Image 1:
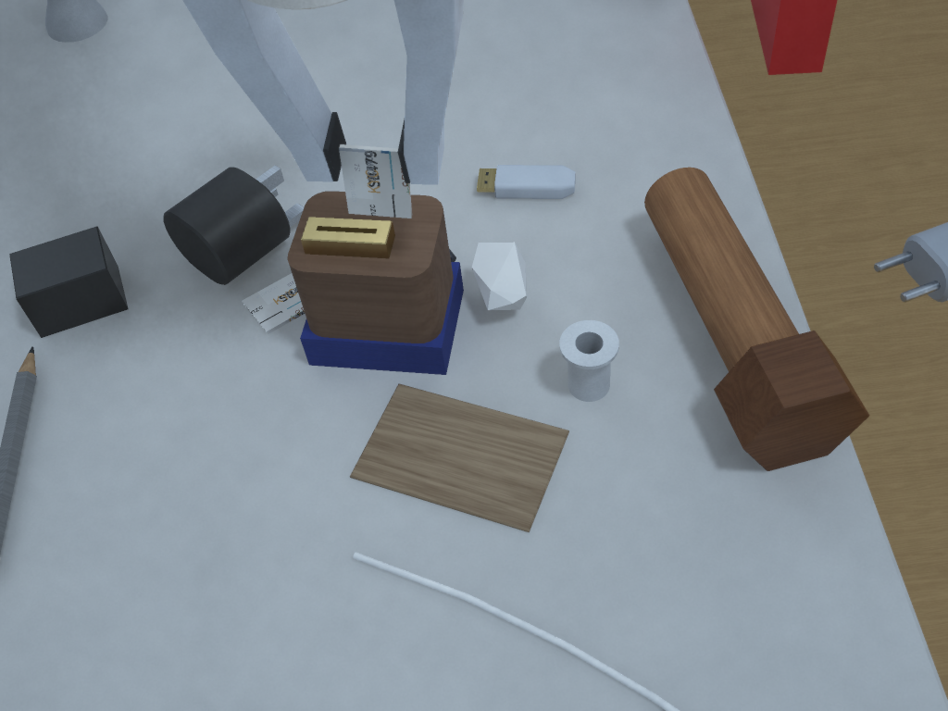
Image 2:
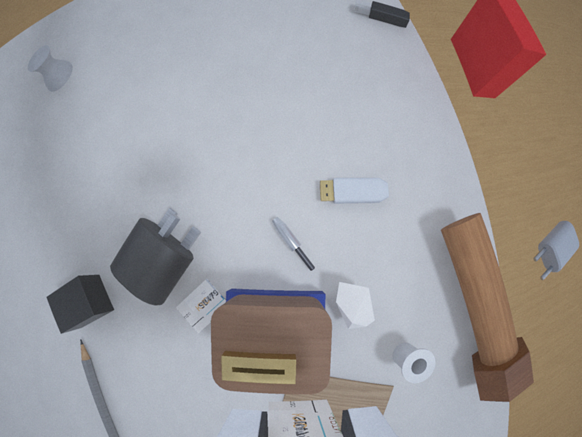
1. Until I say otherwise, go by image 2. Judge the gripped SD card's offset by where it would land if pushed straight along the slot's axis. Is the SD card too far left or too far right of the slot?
right
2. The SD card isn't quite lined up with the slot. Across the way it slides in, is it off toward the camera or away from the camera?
away
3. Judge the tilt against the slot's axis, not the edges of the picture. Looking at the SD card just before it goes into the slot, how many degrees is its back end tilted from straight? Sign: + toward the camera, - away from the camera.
+2°
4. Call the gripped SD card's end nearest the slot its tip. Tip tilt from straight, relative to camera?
2° away from the camera.
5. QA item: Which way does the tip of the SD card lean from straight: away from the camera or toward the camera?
The tip leans 2° away from the camera.
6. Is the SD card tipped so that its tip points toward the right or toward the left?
Its tip points toward the left.
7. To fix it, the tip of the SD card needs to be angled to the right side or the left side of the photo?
It needs to be angled to the right side.
